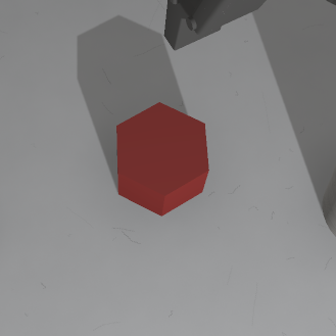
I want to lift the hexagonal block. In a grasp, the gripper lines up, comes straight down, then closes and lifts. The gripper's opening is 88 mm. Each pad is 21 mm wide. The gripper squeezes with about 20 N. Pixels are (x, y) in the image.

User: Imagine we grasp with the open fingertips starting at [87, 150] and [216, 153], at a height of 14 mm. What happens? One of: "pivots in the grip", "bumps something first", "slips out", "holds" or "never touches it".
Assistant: holds
